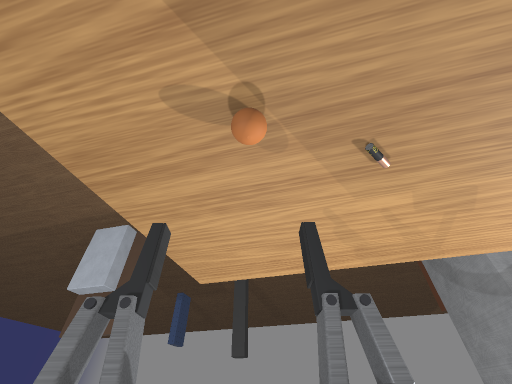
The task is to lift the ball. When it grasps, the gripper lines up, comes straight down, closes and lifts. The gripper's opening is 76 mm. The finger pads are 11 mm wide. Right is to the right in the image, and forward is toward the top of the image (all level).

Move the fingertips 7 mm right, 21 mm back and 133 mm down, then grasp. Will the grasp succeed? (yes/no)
yes

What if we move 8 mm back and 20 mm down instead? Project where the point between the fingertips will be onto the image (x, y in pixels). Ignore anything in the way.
(236, 208)

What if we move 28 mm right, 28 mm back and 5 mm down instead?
(279, 243)

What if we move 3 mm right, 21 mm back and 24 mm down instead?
(242, 215)

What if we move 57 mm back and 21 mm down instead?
(240, 243)

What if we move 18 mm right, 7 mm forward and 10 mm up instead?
(267, 236)

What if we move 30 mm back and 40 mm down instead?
(239, 204)

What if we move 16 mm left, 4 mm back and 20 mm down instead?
(212, 205)

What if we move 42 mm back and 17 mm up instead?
(237, 283)
